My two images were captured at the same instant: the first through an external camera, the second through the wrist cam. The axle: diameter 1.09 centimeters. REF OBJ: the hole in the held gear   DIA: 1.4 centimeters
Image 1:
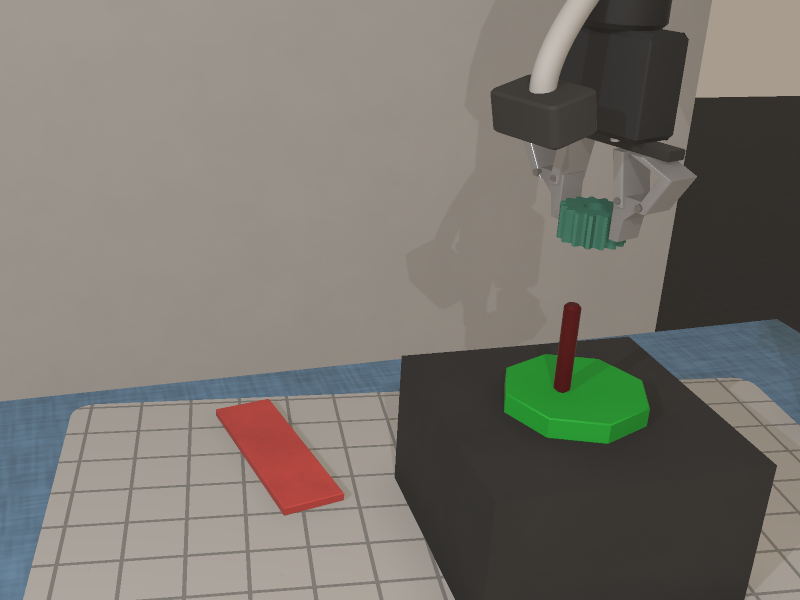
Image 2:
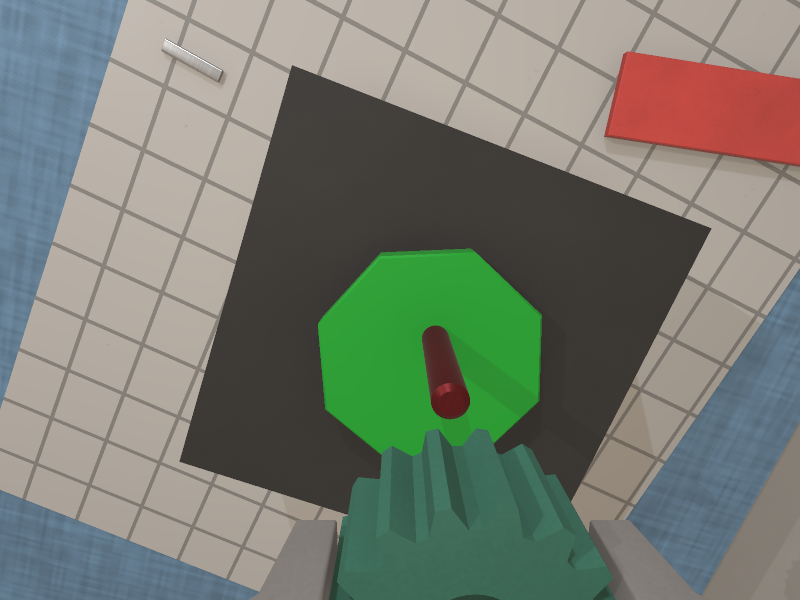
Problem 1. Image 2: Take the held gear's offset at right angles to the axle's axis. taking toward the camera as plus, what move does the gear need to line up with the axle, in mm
+2.7 mm
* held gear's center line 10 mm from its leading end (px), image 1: (592, 222)
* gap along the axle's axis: 4.34 cm
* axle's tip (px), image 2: (451, 404)
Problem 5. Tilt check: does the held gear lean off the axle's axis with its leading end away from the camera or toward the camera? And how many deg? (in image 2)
0°
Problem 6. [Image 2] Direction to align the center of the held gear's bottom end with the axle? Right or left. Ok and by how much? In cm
0.44 cm right
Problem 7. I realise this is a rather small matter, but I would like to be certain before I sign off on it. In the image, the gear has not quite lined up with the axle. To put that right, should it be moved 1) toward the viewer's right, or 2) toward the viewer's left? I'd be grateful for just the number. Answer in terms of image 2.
1
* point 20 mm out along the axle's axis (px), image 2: (460, 443)
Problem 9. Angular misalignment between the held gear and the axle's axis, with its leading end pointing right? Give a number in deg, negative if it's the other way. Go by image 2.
0
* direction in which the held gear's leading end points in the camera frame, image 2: [0.00, -0.23, 0.97]
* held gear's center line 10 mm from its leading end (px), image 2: (463, 576)
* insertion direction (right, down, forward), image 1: [-0.05, 0.92, 0.39]
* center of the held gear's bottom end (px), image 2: (455, 530)
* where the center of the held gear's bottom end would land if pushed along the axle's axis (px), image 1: (581, 305)
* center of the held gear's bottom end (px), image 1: (590, 238)
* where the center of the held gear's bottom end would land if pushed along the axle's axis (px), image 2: (437, 415)
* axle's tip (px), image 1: (573, 304)
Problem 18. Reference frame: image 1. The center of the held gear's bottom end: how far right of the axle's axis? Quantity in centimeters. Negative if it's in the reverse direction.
0.51
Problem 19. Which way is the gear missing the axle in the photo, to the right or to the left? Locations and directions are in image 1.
It's missing it to the right.
